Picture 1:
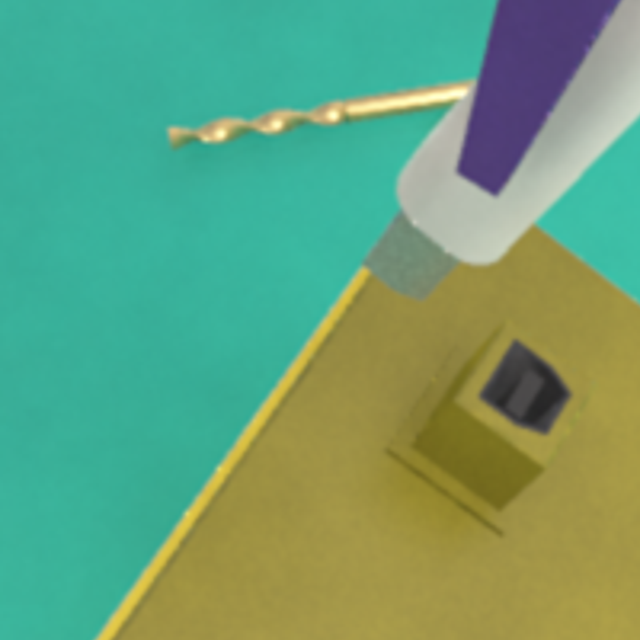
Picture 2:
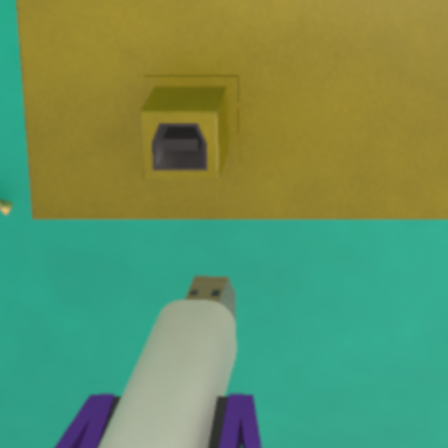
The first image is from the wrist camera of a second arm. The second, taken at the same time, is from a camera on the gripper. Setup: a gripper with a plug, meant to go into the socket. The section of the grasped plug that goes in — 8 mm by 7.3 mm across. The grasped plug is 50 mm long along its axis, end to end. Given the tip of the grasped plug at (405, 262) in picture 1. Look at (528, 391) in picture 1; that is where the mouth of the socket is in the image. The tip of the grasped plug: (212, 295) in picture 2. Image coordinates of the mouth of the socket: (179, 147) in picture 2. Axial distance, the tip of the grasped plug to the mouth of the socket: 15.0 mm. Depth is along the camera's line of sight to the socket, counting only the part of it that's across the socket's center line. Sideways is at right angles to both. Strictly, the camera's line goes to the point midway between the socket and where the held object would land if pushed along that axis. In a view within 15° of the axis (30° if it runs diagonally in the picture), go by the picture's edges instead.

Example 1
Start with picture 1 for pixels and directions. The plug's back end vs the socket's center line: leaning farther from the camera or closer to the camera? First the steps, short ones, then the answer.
Leading end at (405, 262)
30 mm back along its center line: (549, 102)
If it were straight, that would be at (532, 99)
The difference has a component of 10.4 px farther from the camera
At about 8.34 px/mm, that's 10.4 / 8.34 = 1.2 mm
Its back end leans asin(1.2 / 30) = 2° that way, so its leading end points closer to the camera
Answer: farther
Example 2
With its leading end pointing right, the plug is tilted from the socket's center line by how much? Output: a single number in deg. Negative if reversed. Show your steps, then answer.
Leading end at (405, 262)
30 mm back along its center line: (549, 102)
If it were straight, that would be at (532, 99)
The difference has a component of 14.9 px right
At about 11.23 px/mm, that's 14.9 / 11.23 = 1.3 mm
Its back end leans asin(1.3 / 30) = 2° that way, so its leading end points left
Answer: -2
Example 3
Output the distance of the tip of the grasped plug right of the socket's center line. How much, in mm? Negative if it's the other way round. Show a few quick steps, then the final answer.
Leading end at (405, 262), socket at (528, 391)
Gap along the axis ≈ 15.0 mm
Pushed straight in, it lands at (353, 329)
Its miss has a component of 171.0 px left
Scale that way ≈ 9.01 px/mm
Offset = 171.0 / 9.01 = 19.0 mm
Answer: -19.0
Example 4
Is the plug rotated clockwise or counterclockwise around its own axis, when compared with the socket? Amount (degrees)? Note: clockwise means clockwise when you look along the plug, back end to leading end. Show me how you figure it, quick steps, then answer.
Across its leading end, its midline runs from (377, 240) to (433, 285)
Matched to the socket, that would run from (377, 240) to (433, 285)
So it's rolled about 0°
Answer: 0°
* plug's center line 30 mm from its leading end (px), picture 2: (170, 409)
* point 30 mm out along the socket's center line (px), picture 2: (141, 230)
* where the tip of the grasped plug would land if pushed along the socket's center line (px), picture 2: (224, 249)
